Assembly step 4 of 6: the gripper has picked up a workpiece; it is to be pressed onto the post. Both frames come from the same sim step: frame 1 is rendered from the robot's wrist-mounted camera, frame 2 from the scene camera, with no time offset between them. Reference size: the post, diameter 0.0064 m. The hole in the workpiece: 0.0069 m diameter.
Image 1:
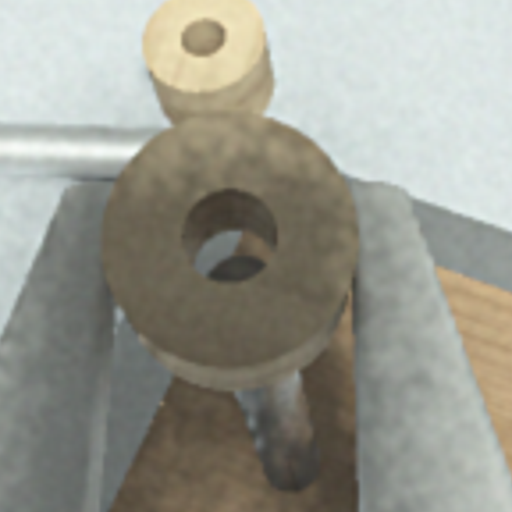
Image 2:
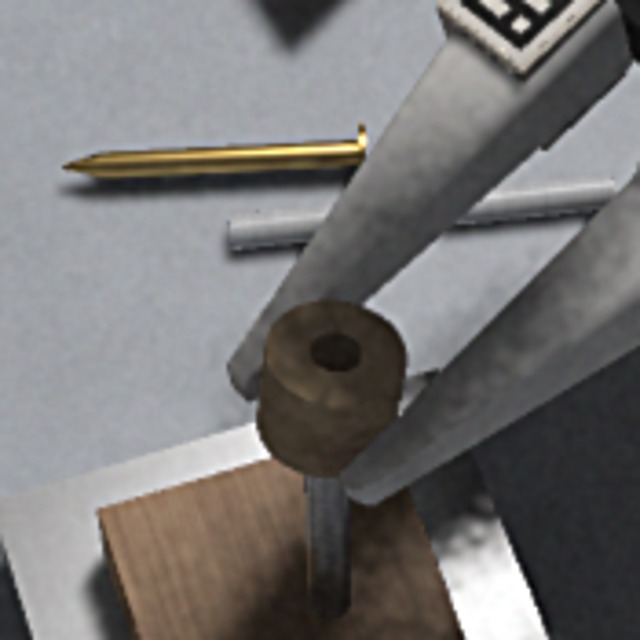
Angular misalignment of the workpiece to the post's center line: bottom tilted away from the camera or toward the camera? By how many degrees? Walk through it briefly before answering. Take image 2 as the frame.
If it were straight, the workpiece would be seen about 29° from end-on
It's seen about 42° from end-on
Its top leans 42 - 29 = 13° away from the camera, so its bottom points toward the camera
=> toward, 13 deg

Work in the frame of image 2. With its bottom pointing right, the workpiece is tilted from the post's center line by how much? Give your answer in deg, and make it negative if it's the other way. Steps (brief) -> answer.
Bottom at [325, 426]
10 mm back along its center line: [332, 375]
If it were straight, that would be at [324, 389]
The difference has a component of 8.3 px right
At about 7.63 px/mm, that's 8.3 / 7.63 = 1.1 mm
Its top leans asin(1.1 / 10) = 6° that way, so its bottom points left
=> -6

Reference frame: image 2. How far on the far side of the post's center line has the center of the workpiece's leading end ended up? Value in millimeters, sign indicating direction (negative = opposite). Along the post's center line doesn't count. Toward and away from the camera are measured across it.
0.0
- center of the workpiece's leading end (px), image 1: [235, 272]
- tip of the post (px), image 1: [240, 290]
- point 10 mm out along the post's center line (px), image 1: [225, 239]
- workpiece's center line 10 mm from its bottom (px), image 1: [231, 247]
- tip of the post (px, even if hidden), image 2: [326, 438]
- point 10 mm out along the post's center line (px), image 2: [325, 401]
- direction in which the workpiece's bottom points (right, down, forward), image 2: [-0.09, 0.70, 0.71]
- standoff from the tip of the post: 3.4 mm
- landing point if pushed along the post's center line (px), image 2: [325, 438]
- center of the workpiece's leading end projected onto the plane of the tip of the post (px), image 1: [240, 289]

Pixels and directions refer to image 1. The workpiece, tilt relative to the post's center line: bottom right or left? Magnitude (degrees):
left, 1 deg
